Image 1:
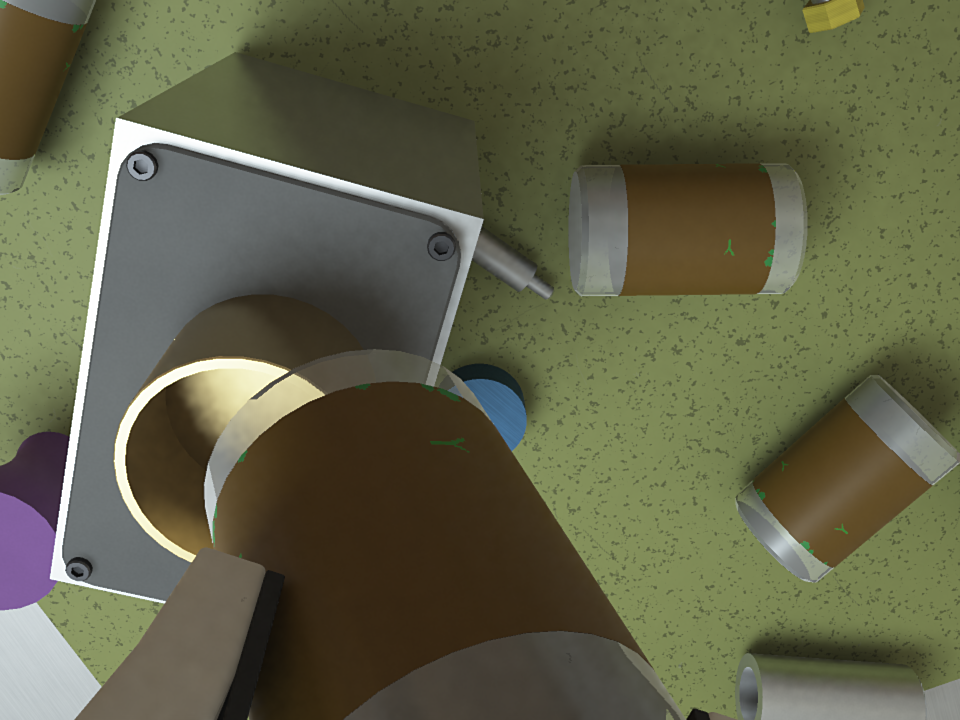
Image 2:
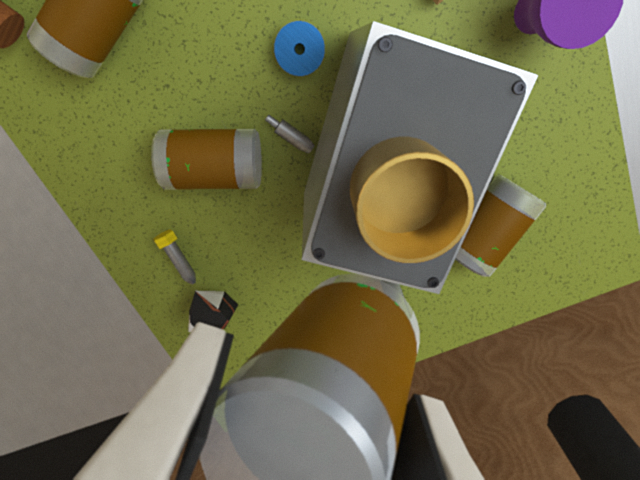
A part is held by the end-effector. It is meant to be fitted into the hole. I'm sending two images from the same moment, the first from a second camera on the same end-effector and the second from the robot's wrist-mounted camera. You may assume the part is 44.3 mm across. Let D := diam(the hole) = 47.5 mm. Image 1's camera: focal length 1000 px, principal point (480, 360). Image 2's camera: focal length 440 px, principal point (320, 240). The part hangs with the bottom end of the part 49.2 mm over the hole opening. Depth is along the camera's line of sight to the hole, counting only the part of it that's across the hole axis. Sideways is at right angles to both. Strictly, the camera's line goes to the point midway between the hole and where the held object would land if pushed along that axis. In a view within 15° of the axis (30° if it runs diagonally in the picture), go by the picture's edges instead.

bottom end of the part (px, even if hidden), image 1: (350, 468)
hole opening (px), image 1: (239, 471)
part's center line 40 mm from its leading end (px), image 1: (430, 660)
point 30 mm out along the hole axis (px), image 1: (207, 553)
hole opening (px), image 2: (415, 210)
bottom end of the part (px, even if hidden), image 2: (358, 329)
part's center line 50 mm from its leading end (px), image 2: (315, 411)
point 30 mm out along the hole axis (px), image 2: (432, 237)
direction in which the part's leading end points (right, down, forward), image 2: [0.31, -0.24, 0.92]
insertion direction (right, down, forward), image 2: [-0.02, -0.40, 0.92]
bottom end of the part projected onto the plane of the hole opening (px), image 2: (348, 268)
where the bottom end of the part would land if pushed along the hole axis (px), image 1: (374, 345)

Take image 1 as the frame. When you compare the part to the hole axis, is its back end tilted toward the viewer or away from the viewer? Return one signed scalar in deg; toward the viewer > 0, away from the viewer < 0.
-2

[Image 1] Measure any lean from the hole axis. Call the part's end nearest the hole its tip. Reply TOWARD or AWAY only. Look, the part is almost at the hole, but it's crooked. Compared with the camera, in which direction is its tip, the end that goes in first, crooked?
TOWARD

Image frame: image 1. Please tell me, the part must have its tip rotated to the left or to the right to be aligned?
To the right.

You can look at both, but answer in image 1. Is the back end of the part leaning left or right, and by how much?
Right, 21°

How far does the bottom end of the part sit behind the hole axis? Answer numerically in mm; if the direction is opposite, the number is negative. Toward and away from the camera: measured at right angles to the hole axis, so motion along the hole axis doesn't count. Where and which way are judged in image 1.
-36.4

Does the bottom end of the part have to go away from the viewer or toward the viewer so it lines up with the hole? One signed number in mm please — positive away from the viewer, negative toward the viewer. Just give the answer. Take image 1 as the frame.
36.4

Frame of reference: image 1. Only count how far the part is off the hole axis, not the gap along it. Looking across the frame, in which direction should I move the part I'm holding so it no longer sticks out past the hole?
To the left.
